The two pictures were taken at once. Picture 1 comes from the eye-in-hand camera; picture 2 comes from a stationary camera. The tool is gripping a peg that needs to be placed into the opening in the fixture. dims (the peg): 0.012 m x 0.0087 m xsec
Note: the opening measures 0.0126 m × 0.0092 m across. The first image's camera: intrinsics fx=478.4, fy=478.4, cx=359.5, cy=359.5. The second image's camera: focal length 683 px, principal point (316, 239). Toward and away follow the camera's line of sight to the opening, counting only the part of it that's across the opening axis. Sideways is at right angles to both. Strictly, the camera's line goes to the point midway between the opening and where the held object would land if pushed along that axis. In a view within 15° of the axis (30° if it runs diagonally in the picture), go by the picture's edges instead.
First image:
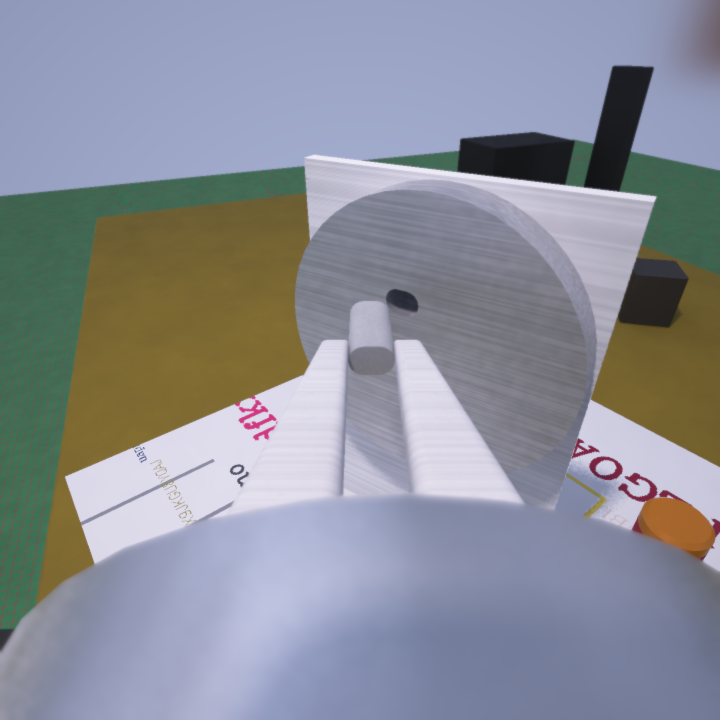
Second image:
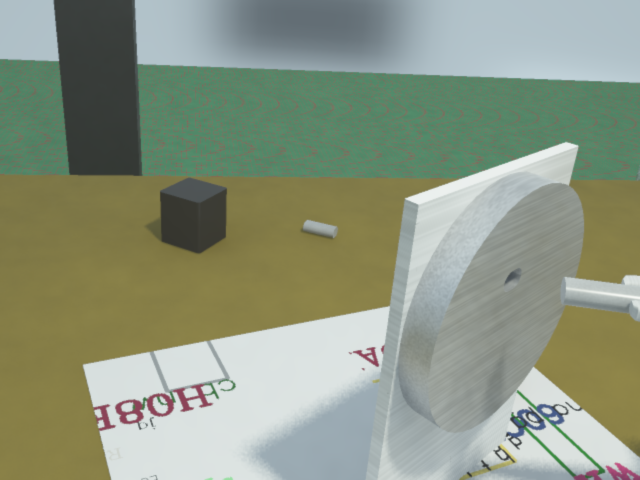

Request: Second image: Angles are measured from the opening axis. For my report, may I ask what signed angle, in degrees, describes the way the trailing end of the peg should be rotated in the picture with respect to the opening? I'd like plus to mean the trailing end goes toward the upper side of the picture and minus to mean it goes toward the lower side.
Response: -17.3°
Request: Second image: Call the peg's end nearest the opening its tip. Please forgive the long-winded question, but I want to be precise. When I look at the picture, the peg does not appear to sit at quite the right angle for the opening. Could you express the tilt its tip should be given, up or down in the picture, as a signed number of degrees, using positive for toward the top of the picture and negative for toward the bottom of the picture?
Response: +17.3°
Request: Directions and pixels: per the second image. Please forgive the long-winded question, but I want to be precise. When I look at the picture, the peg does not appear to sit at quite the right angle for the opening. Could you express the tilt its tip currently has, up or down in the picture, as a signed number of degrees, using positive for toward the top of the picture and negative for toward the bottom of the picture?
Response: -17.3°
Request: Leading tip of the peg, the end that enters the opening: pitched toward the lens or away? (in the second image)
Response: Toward the lens
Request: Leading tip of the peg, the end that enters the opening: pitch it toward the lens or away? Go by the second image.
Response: Away
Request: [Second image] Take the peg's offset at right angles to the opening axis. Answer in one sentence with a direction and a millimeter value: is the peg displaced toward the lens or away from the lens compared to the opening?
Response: It is displaced 2.6 mm toward the lens.
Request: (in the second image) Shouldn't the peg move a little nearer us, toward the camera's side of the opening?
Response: No
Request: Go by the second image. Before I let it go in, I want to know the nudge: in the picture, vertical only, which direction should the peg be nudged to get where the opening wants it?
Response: Down
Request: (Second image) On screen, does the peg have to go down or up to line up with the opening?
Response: Down
